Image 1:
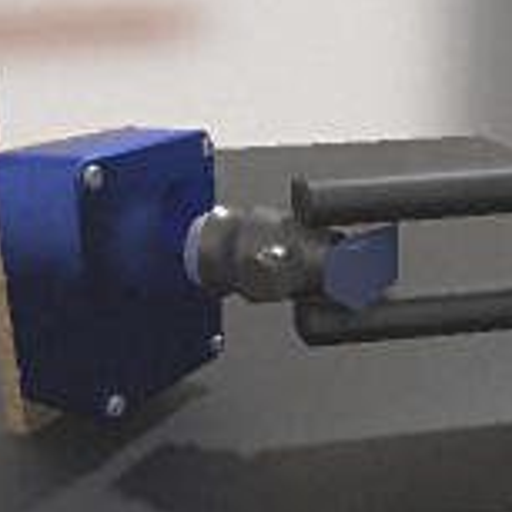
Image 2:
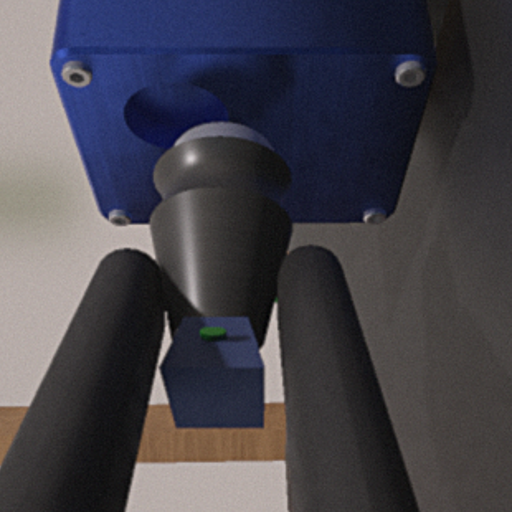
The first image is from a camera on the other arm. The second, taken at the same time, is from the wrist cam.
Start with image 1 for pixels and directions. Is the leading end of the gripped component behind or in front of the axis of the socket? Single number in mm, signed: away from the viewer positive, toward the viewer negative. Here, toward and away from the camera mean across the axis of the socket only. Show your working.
Image 1: tip at [203, 250], socket at [182, 213]
Image 2: tip at [224, 155], socket at [176, 118]
Let g be the gap along the axis, d the offset away from image 1's camera, and s the offset downward in image 1
s ≈ 10.1 mm
In image 1 it looks 7.3 mm out along the axis: 0.82 g + 0.58 d - 0.01 s = 7.3
In image 2 it looks 6.9 mm out along the axis: 0.78 g - 0.62 d + 0.1 s = 6.9
Solving: g = 8.3 mm, d = 1.0 mm
So: 1.0
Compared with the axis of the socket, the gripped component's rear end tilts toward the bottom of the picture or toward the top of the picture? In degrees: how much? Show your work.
Tip at [203, 250]
50 mm back along its center line: [364, 264]
If it were straight, that would be at [362, 269]
The difference has a component of 4.3 px toward the top of the picture
At about 3.79 px/mm, that's 4.3 / 3.79 = 1.1 mm
Its rear end leans asin(1.1 / 50) = 1° that way, so its tip points toward the bottom of the picture
So: Up, 1°
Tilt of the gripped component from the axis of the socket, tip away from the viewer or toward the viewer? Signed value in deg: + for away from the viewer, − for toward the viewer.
-2
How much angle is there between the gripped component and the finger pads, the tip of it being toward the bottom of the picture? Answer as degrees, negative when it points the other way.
1
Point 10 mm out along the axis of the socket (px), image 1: [210, 216]
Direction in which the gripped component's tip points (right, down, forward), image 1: [-0.85, -0.11, 0.51]
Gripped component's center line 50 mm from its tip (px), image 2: [217, 379]
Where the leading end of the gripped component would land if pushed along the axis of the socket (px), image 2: [224, 123]
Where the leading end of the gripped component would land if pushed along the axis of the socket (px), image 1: [180, 247]
